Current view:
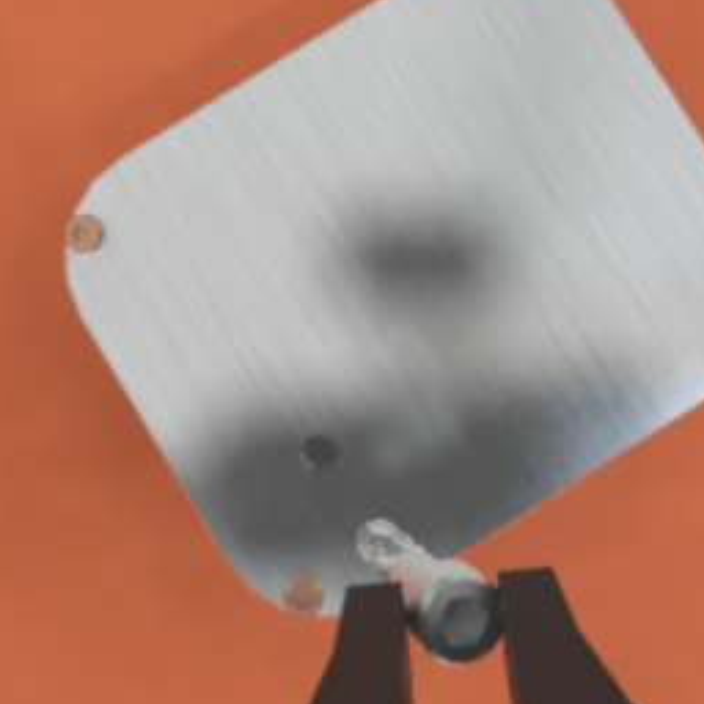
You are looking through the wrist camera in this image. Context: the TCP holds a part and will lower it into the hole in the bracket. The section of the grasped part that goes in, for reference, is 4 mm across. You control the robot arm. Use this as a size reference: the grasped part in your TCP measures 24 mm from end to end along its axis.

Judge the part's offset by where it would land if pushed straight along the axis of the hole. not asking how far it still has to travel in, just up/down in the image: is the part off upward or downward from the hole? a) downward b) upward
a

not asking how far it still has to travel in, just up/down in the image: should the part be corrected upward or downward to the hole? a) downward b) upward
b

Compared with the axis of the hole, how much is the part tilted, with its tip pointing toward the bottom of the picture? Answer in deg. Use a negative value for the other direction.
2

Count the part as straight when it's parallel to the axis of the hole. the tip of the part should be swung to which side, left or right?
right

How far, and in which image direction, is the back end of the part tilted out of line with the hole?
16° to the right
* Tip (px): [377, 541]
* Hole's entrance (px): [317, 456]
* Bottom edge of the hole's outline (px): [317, 477]
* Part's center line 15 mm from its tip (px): [425, 585]
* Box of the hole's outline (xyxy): [297, 435, 338, 477]
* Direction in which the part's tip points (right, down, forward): [-0.27, 0.10, 0.96]
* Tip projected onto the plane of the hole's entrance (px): [385, 488]
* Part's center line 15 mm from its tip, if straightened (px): [369, 595]
